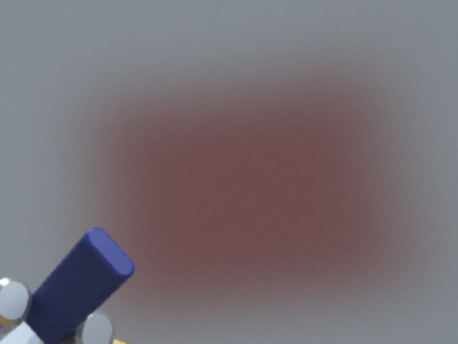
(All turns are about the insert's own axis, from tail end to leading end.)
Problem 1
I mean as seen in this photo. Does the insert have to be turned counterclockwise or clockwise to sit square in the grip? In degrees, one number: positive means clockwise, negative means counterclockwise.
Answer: -30.0
